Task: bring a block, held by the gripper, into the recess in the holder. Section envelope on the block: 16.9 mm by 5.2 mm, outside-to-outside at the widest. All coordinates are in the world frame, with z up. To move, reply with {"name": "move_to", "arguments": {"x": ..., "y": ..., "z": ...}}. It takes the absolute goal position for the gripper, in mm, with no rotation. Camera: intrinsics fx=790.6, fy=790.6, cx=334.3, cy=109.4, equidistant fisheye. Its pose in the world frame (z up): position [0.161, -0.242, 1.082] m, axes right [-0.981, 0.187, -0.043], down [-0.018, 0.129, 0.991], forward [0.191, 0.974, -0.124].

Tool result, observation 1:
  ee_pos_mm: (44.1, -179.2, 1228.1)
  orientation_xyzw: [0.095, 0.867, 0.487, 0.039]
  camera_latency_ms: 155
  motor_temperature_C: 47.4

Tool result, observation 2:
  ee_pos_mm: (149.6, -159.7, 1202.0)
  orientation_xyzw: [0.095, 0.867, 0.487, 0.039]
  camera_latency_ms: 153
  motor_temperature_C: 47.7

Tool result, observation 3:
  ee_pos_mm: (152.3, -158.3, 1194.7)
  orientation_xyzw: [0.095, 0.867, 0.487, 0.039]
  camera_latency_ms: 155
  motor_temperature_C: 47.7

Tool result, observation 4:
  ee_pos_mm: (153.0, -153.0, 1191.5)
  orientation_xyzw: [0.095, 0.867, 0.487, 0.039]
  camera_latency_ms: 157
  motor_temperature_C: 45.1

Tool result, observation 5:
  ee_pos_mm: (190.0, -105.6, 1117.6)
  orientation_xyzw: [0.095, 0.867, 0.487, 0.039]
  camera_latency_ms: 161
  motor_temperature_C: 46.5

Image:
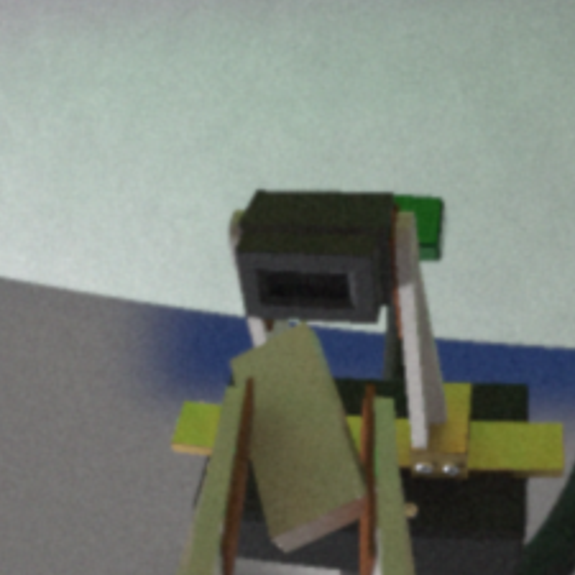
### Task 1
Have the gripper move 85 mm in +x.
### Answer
{"name": "move_to", "arguments": {"x": 275.0, "y": -105.6, "z": 1117.6}}
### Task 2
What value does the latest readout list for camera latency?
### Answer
161 ms
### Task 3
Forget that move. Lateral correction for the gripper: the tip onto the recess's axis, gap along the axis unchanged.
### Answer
{"name": "move_to", "arguments": {"x": 188.1, "y": -105.7, "z": 1117.4}}
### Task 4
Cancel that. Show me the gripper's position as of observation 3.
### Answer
(152.3, -158.3, 1194.7)
